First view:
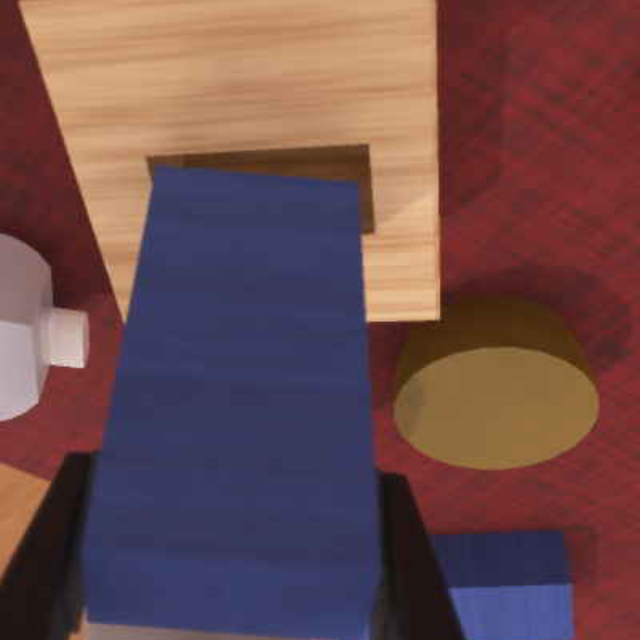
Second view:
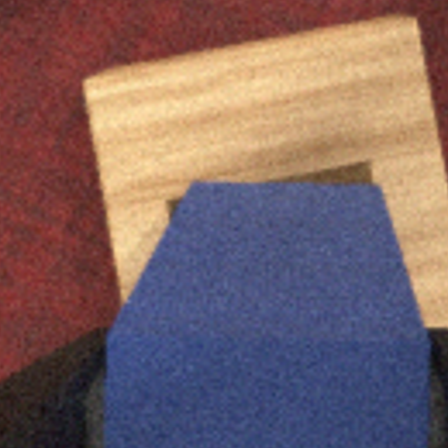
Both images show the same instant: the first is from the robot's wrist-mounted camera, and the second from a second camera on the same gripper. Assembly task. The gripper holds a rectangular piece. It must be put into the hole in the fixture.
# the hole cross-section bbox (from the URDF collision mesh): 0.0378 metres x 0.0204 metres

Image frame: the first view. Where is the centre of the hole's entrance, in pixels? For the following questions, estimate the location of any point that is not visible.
(262, 196)

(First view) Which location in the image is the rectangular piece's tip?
(253, 211)

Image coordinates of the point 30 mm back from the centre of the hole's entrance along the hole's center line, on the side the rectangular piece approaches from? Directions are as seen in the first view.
(247, 327)

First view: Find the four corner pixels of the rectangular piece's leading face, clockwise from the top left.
(156, 165), (358, 182), (345, 254), (155, 238)

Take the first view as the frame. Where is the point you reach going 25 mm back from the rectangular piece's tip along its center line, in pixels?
(246, 316)

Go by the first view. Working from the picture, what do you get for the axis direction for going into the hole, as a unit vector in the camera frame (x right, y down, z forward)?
[0.08, -0.67, 0.74]

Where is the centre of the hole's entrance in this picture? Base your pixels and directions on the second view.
(278, 235)

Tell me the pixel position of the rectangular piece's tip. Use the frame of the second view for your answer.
(285, 229)

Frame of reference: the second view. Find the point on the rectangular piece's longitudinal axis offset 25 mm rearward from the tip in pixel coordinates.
(280, 274)

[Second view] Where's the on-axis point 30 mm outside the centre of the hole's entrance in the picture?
(278, 286)

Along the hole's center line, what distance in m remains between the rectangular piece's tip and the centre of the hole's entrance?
0.002 m

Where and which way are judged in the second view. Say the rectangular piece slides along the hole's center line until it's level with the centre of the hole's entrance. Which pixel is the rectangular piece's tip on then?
(285, 226)

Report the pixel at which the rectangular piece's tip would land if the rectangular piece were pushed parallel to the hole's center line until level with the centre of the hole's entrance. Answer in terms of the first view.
(254, 202)

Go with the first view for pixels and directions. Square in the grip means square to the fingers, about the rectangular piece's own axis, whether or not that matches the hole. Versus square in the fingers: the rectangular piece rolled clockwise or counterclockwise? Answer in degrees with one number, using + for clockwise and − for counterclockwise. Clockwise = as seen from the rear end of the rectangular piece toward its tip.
1

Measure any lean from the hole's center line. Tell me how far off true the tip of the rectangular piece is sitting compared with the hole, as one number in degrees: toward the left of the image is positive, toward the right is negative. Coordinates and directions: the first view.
2°

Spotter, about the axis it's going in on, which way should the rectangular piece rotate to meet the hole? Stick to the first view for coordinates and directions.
Counterclockwise

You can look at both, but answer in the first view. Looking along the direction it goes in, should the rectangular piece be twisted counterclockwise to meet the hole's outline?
Yes.

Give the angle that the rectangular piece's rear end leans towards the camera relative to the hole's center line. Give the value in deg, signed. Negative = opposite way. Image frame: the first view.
2

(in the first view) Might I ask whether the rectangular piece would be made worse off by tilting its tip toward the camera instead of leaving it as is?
No

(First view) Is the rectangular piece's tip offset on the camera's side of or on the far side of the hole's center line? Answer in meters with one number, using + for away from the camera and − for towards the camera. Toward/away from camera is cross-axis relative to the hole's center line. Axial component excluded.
0.002

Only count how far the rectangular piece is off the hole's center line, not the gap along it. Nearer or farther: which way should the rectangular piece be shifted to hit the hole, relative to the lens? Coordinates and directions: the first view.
Nearer

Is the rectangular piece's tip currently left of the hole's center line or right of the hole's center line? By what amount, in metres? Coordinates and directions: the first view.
0.001 m left

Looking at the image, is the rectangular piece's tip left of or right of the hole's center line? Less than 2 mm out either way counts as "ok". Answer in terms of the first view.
ok
